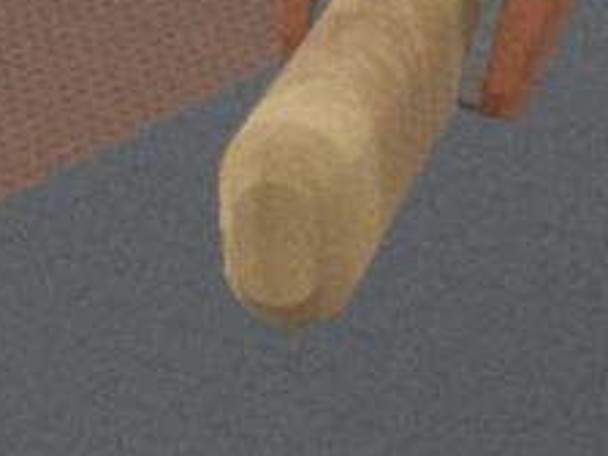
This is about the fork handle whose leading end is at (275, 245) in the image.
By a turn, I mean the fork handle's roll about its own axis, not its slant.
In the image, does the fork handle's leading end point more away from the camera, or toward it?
toward
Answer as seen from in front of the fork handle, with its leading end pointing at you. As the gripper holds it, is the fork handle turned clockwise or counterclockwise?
counterclockwise
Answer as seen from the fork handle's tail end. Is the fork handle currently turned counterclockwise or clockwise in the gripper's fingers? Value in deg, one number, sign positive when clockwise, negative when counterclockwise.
12.2
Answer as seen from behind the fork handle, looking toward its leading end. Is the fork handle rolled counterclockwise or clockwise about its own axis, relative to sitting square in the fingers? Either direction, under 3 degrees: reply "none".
clockwise
